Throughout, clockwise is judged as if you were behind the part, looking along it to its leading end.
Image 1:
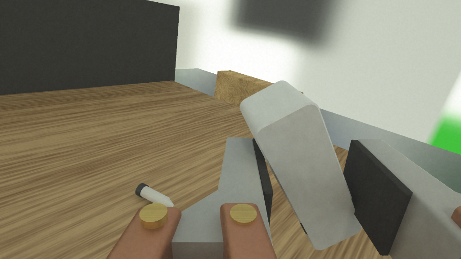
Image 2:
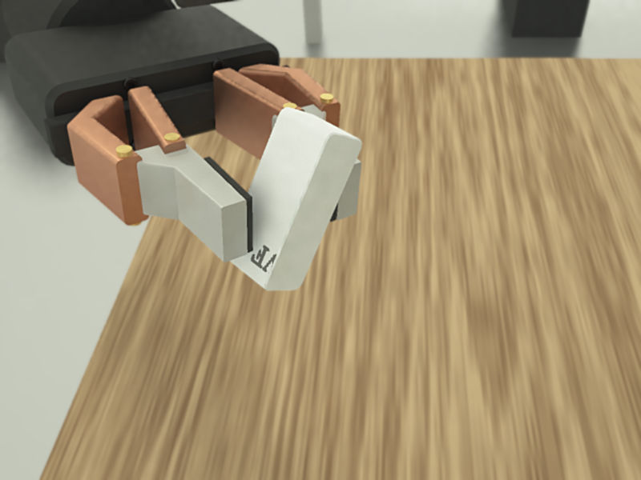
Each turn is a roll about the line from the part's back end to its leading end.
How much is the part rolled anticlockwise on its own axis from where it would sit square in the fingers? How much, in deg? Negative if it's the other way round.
28
